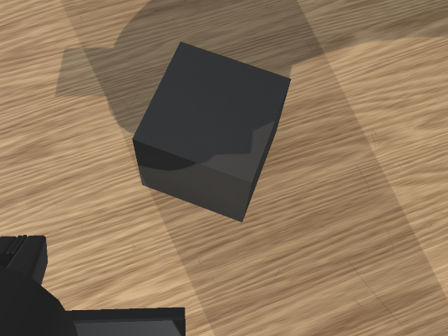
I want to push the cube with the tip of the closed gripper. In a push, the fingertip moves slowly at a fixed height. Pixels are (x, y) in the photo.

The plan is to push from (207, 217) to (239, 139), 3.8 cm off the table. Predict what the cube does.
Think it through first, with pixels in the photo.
In the photo, it goes mostly up.
The center of mass is at (212, 134). Projected to the push's height, it's at (212, 129).
The push's line passes right of the center of mass.
Pushing up, right of the center of mass, turns it counterclockwise.
Answer: It slides, and turns counterclockwise by about 30° (seen from above).
